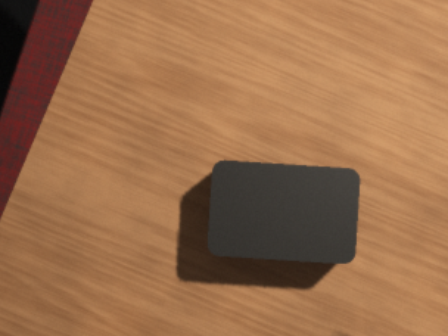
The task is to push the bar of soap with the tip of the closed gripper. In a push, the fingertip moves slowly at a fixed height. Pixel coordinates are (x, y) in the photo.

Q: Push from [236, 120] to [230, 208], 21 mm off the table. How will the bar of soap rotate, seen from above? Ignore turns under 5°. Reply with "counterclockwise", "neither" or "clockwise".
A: counterclockwise
